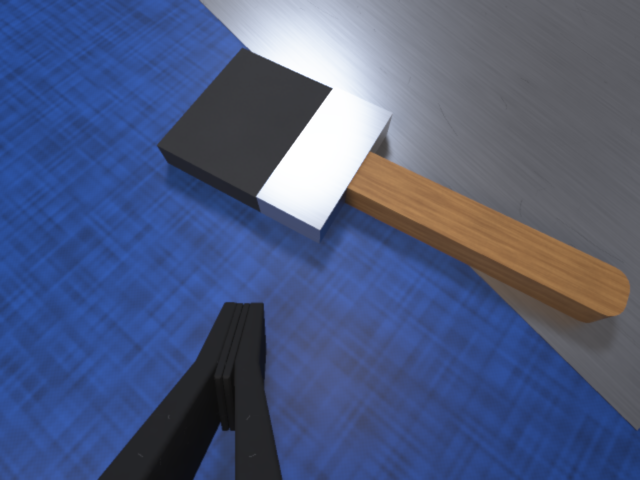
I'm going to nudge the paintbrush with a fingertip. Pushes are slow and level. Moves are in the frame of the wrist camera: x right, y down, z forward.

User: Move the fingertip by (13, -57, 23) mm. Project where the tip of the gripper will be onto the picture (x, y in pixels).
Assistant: (292, 166)

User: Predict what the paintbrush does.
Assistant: It slides, and turns clockwise by about 15° (seen from above).

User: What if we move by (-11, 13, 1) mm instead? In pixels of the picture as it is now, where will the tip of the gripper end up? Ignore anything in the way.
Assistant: (211, 367)
